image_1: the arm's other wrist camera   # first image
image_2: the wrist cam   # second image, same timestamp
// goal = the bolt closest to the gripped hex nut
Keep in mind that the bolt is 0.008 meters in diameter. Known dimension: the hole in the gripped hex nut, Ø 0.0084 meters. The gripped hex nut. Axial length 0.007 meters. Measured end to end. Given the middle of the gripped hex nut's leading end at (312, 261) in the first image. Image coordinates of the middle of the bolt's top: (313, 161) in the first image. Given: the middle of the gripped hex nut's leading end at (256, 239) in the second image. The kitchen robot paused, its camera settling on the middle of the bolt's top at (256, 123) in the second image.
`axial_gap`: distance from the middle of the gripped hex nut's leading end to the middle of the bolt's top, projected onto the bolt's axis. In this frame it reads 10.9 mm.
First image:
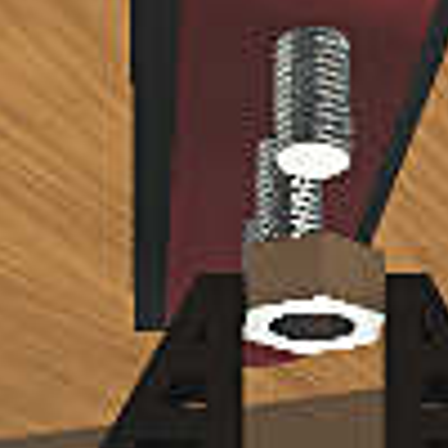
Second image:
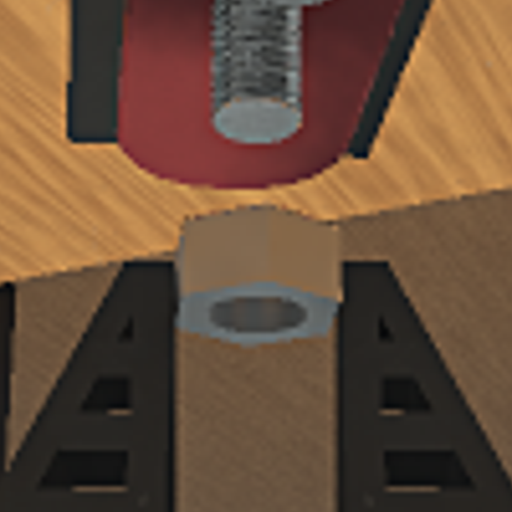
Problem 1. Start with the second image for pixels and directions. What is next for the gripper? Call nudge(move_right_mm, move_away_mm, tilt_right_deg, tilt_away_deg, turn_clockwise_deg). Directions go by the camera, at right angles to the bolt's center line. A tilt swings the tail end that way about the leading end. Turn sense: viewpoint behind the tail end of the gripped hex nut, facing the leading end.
nudge(0.0, 0.0, 0, 0, 0)
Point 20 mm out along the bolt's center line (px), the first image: (312, 349)
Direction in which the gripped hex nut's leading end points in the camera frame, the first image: [0.00, -0.93, 0.37]
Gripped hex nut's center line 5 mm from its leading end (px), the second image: (256, 294)
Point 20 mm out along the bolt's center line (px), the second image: (256, 341)
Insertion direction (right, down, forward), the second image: [0.00, -0.93, 0.37]
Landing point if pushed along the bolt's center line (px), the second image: (256, 123)
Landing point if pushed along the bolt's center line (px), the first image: (313, 161)
